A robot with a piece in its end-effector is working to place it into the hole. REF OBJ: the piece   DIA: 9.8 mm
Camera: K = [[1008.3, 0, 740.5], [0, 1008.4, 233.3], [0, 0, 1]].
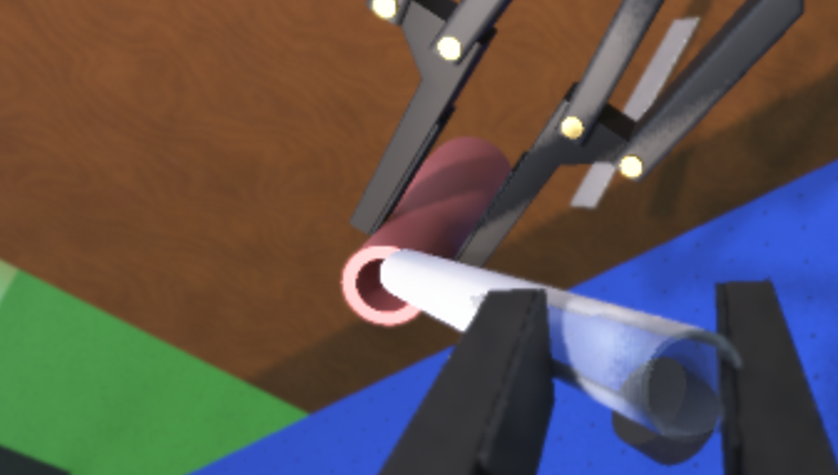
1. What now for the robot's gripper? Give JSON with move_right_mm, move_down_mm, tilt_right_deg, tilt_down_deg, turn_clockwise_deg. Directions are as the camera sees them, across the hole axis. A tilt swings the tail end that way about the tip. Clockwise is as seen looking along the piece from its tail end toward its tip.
{"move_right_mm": -8.3, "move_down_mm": 7.3, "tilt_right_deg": -25, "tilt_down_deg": 13, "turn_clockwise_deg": 0}
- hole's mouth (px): (385, 285)
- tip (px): (405, 273)
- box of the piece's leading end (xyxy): [380, 249, 429, 296]
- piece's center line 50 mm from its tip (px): (462, 295)
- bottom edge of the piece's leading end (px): (408, 296)
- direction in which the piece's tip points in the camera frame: [-0.47, -0.04, 0.88]
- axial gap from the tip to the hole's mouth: 13 mm
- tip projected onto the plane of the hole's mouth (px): (420, 253)
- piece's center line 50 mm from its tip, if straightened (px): (321, 381)
